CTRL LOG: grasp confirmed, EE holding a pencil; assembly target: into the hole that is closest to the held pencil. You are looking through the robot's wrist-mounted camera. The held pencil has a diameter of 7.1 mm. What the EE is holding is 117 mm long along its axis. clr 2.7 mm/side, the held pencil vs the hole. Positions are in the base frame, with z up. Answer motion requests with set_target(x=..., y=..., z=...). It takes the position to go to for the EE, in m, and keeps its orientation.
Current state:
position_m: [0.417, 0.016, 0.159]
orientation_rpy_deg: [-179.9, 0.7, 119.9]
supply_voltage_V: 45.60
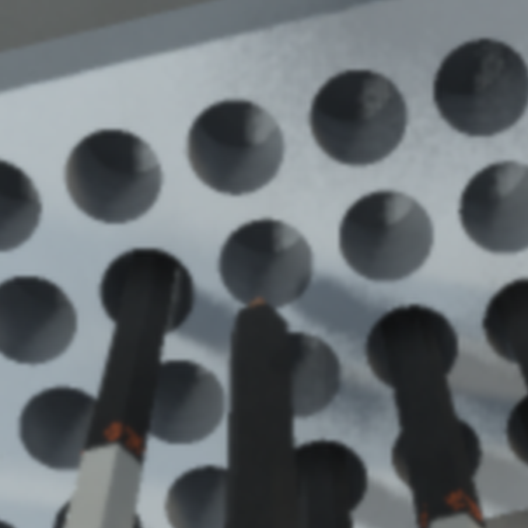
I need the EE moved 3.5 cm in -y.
set_target(x=0.417, y=-0.019, z=0.159)
